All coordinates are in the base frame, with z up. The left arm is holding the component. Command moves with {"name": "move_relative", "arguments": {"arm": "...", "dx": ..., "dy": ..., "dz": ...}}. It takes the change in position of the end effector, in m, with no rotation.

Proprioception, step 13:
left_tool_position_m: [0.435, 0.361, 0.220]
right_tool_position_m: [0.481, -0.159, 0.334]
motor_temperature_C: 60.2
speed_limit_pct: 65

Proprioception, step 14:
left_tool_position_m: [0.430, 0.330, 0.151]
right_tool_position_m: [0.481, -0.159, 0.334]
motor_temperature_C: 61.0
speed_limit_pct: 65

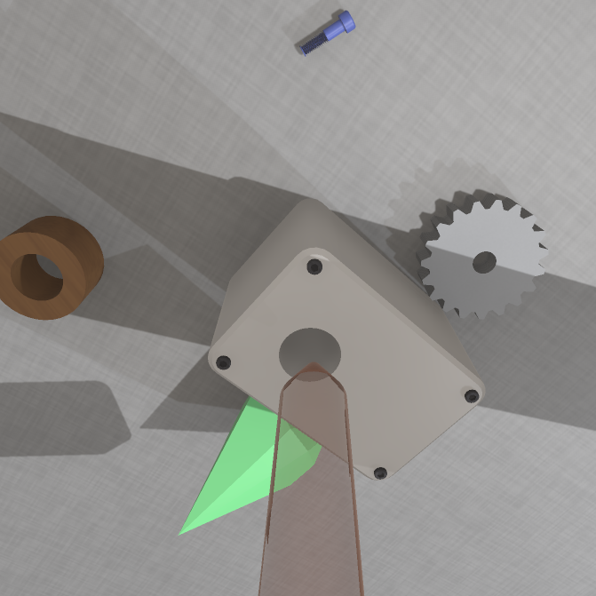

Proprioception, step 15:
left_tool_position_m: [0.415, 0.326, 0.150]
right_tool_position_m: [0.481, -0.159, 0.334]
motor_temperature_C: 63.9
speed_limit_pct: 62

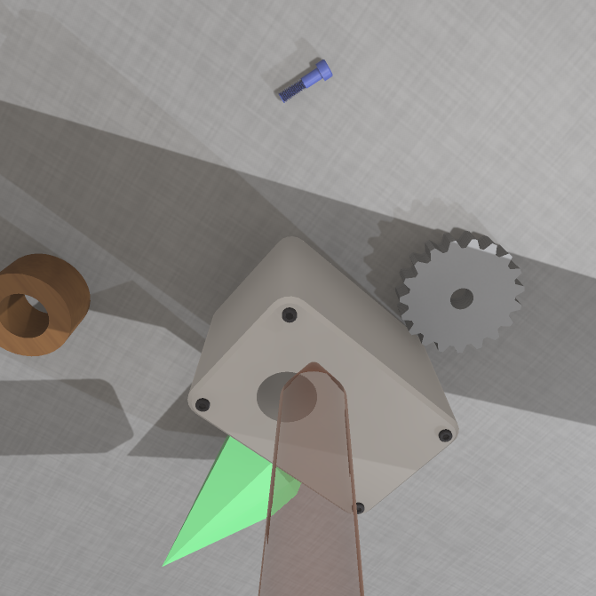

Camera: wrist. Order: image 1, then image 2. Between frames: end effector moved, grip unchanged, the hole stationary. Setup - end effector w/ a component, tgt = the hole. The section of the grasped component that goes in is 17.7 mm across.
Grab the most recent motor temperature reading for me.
63.9 C
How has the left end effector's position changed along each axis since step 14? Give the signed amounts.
[-0.015, -0.004, -0.001]
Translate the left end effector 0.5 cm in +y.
{"name": "move_relative", "arguments": {"arm": "left", "dx": 0.000, "dy": 0.005, "dz": 0.000}}
